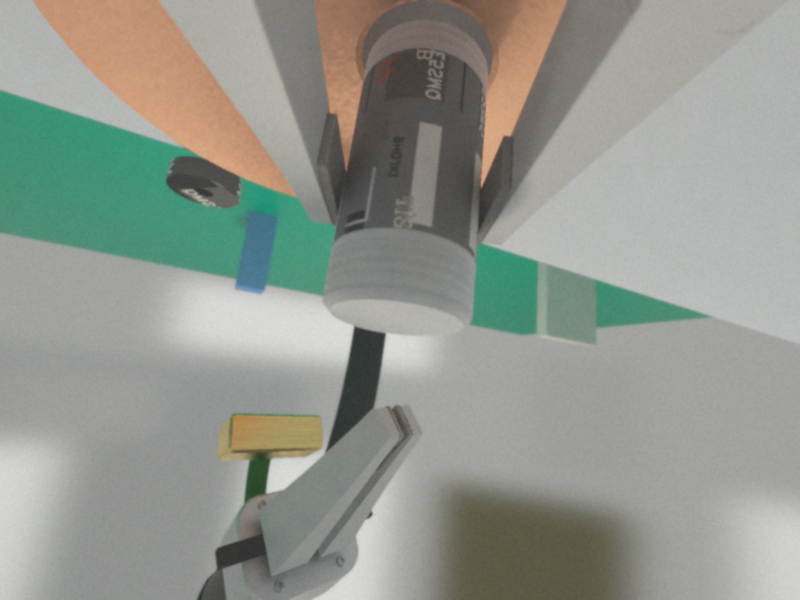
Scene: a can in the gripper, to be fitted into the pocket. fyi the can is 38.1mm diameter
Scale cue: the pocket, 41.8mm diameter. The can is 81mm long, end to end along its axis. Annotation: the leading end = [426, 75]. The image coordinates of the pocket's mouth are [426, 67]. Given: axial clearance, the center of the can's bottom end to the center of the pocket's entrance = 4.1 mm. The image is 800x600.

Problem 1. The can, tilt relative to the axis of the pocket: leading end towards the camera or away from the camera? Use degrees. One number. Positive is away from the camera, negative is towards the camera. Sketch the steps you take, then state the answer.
If it were straight, the can would be seen about 47° from end-on
It's seen about 42° from end-on
Its rear end leans 47 - 42 = 5° towards the camera, so its leading end points away from the camera
Answer: 5
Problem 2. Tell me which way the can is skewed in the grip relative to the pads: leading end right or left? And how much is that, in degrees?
0°
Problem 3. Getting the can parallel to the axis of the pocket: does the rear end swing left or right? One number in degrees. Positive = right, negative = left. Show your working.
Leading end at [426, 75]
50 mm back along its center line: [409, 214]
If it were straight, that would be at [412, 220]
The difference has a component of 4.0 px left
At about 3.53 px/mm, that's 4.0 / 3.53 = 1.1 mm
Its rear end leans asin(1.1 / 50) = 1° that way, so its leading end points right
Answer: 1
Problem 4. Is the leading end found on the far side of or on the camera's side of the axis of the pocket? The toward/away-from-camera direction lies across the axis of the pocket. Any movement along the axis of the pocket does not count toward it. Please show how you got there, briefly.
Leading end at [426, 75], pocket at [426, 67]
Gap along the axis ≈ 4.1 mm
Pushed straight in, it lands at [427, 64]
Its miss has a component of 3.5 px towards the camera
Scale that way ≈ 2.56 px/mm
Offset = 3.5 / 2.56 = 1.4 mm
Answer: camera's side
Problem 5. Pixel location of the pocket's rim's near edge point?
[432, 4]
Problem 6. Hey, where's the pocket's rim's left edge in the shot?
[361, 61]
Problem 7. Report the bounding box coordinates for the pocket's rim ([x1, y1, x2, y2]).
[362, 4, 492, 112]
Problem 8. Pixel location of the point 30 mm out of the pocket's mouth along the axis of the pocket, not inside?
[418, 149]
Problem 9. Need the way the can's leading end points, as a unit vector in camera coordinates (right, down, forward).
[0.12, -0.95, 0.29]
